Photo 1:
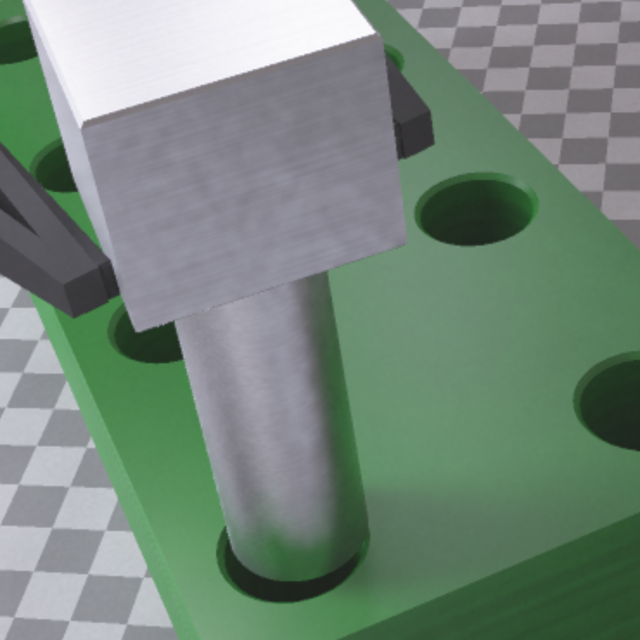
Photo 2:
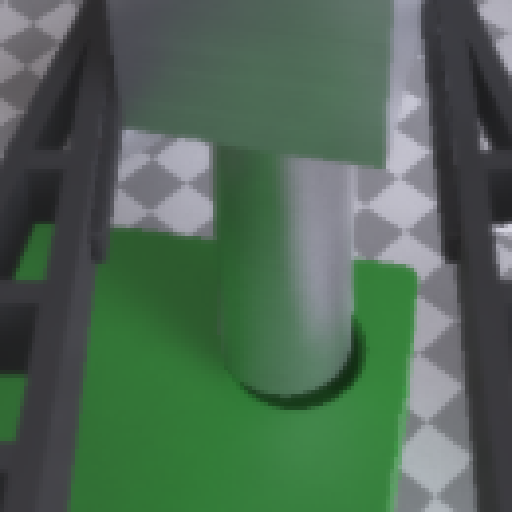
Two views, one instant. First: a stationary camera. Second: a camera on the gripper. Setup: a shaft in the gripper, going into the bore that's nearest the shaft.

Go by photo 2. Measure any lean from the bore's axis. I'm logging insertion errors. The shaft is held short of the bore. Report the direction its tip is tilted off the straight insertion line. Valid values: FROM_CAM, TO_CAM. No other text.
TO_CAM
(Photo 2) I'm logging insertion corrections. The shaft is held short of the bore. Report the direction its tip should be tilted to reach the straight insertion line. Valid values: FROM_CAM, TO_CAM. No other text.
FROM_CAM
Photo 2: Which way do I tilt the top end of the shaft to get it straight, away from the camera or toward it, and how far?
Toward the camera, 2 degrees
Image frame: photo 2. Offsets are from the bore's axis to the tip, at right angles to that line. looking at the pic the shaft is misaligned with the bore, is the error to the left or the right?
to the left
